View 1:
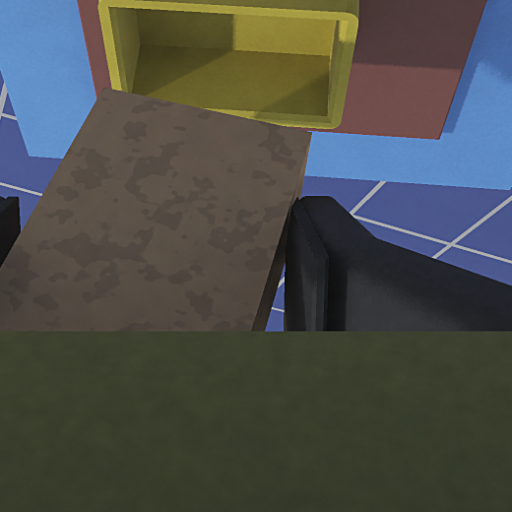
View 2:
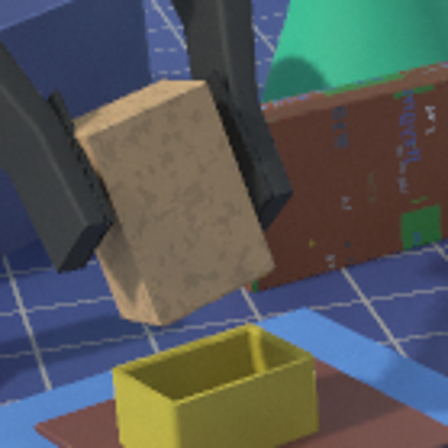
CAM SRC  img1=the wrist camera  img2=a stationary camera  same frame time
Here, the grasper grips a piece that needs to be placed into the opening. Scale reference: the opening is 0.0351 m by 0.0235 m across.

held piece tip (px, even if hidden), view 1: (204, 156)
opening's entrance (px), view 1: (227, 68)
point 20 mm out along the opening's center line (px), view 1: (215, 168)
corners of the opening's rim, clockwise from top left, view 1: (114, 10), (341, 24), (326, 120), (129, 106)
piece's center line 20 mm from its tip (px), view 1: (166, 247)
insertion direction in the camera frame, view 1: [0.10, -0.87, 0.47]
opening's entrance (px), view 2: (213, 362)
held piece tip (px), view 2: (200, 296)
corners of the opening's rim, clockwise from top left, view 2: (123, 369), (248, 328), (302, 356), (175, 399)
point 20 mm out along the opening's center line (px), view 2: (205, 284)
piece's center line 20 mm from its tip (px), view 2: (169, 217)
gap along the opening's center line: 17.8 mm
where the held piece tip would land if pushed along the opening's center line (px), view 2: (206, 365)
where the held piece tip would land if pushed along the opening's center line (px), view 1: (215, 68)
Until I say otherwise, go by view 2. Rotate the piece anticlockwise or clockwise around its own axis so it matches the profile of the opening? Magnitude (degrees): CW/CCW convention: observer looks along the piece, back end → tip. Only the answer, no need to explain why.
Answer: 2° anticlockwise
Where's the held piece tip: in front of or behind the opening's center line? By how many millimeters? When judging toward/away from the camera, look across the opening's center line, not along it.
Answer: 1.1 mm in front
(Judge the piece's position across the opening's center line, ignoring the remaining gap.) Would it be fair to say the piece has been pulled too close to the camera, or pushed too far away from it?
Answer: pulled
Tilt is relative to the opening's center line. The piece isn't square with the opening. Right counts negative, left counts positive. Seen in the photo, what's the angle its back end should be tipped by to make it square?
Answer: -15°
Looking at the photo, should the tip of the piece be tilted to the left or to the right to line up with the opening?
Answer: To the left.
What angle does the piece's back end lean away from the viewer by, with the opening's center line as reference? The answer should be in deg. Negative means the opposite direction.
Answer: +6
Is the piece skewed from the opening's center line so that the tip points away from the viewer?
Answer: no
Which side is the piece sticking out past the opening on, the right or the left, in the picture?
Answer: left
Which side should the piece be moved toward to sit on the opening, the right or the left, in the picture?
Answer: right
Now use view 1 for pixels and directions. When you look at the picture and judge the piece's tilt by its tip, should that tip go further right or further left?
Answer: The tip should go further left.
